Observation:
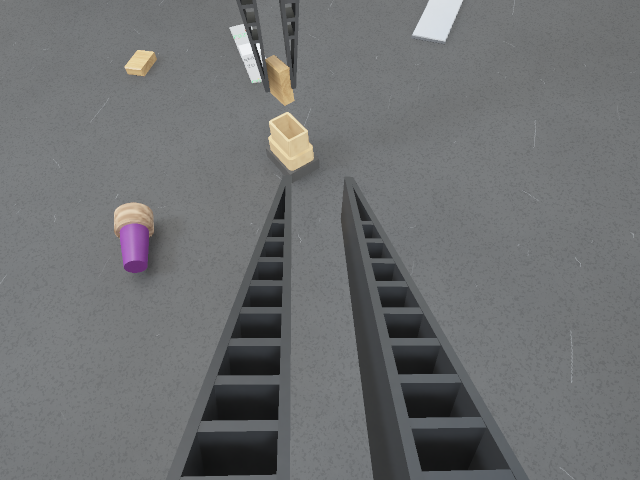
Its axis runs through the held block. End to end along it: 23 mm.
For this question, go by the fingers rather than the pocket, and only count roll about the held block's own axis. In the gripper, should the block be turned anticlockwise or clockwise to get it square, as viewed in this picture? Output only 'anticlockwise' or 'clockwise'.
clockwise

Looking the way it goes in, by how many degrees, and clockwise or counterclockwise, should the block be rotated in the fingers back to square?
It should be rotated 27° clockwise back to square.

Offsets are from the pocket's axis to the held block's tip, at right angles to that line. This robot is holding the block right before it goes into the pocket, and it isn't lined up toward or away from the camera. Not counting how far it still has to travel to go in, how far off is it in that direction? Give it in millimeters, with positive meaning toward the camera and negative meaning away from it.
-4.4 mm

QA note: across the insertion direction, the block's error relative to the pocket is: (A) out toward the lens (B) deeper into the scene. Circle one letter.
B

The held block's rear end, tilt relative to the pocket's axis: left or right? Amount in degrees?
left, 1 degree

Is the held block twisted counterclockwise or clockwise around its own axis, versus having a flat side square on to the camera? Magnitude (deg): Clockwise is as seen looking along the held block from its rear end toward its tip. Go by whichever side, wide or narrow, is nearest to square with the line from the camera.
counterclockwise, 27 degrees
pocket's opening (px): (288, 126)
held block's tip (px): (282, 97)
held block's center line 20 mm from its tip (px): (277, 67)
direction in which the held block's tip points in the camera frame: [0.07, 0.54, 0.84]
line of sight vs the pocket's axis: 48 degrees
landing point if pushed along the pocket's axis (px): (286, 121)
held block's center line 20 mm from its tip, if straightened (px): (278, 66)
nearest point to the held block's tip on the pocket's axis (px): (284, 102)
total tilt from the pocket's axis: 2 degrees
